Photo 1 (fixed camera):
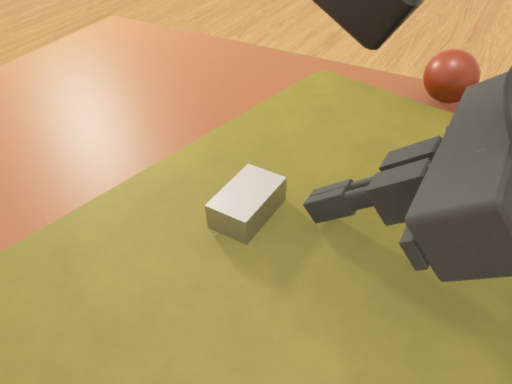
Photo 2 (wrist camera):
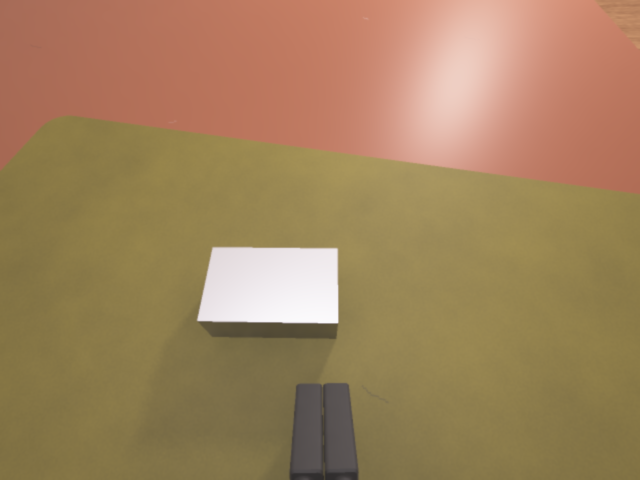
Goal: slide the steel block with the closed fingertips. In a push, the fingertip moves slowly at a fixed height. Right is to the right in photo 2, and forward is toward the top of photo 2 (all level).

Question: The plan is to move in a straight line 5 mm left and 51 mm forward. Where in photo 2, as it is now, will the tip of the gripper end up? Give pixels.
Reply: [310, 259]

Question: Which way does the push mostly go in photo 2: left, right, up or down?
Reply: up

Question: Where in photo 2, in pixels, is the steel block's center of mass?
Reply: [274, 293]

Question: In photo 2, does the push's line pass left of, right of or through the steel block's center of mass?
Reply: Right of it

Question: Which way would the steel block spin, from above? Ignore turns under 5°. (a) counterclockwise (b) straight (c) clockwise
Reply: a
